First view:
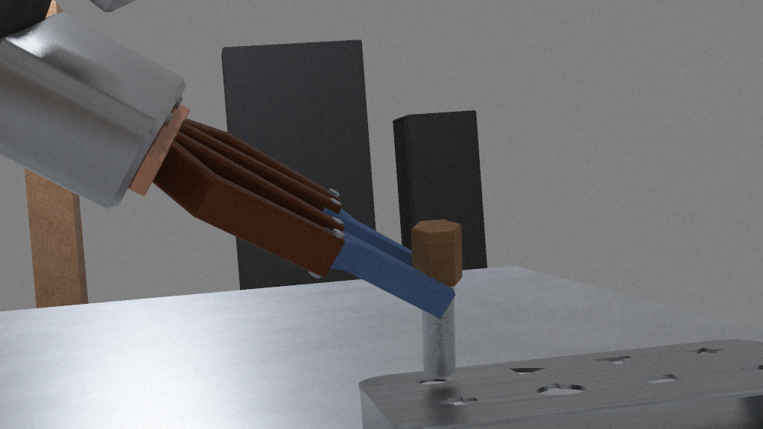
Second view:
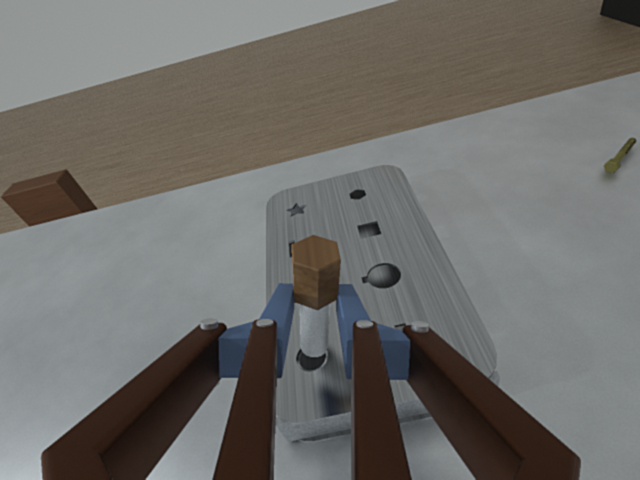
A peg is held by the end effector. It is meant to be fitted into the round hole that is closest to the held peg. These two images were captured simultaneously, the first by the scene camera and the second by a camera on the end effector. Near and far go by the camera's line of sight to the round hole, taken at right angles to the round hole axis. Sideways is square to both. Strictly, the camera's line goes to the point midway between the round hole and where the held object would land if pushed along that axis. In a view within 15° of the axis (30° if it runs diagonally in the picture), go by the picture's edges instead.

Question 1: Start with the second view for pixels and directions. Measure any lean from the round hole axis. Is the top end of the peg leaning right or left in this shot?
Right.

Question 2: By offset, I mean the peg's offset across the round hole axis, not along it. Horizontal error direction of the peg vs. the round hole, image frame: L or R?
R

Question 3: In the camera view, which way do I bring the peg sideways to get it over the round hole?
To the left

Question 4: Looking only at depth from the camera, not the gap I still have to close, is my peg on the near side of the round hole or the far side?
It's on the far side.
